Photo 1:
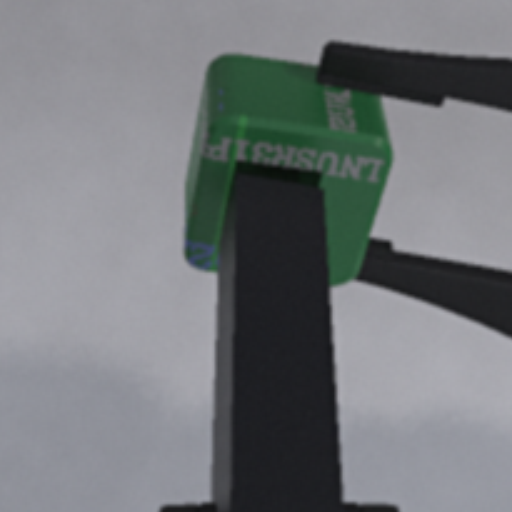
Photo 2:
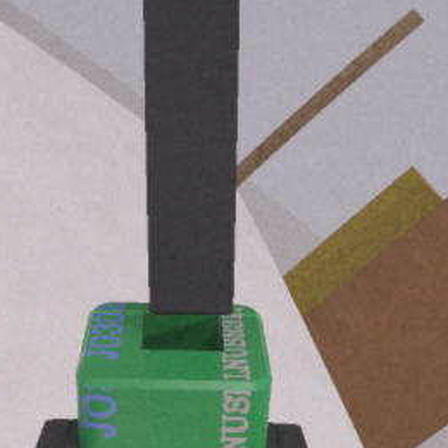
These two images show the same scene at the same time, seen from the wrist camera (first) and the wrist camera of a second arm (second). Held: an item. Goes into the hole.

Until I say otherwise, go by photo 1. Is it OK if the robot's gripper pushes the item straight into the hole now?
Not yet. Move the item 1.9 mm further from the camera. Then push it straight in.
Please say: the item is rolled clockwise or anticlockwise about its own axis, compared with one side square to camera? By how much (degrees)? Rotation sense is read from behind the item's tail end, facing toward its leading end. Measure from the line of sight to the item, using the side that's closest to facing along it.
Clockwise, 13 degrees
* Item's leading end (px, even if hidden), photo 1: [270, 212]
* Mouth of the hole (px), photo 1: [271, 200]
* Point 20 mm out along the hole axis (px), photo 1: [275, 265]
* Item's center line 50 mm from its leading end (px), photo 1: [272, 410]
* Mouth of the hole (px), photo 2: [182, 331]
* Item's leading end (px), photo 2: [192, 300]
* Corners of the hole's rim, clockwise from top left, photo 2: [143, 312], [221, 314], [224, 351], [139, 349]
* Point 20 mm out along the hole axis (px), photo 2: [185, 237]
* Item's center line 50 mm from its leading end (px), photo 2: [192, 43]
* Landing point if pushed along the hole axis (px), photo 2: [191, 329]
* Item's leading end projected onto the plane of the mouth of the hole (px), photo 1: [269, 192]
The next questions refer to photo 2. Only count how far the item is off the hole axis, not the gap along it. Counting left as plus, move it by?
1.8 mm
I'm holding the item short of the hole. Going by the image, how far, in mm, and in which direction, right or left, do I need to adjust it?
1.8 mm, left
